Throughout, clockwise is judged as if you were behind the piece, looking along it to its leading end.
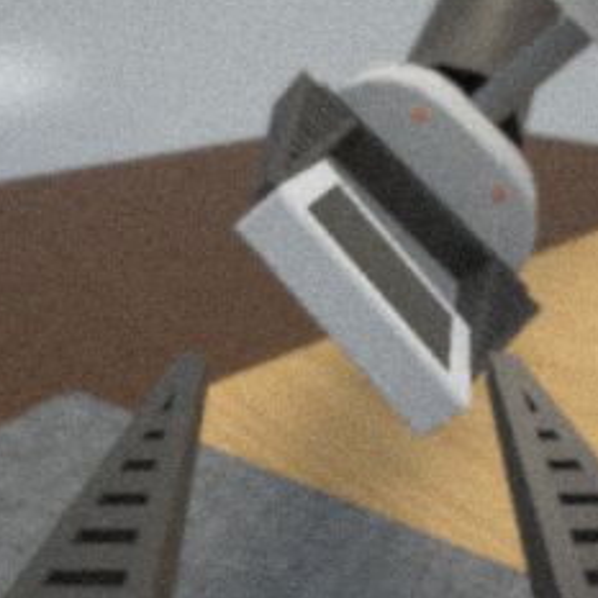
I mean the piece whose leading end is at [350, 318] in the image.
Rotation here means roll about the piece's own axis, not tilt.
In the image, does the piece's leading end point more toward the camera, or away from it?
Toward
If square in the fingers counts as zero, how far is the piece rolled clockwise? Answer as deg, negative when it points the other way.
-4
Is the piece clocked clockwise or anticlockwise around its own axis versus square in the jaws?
Anticlockwise
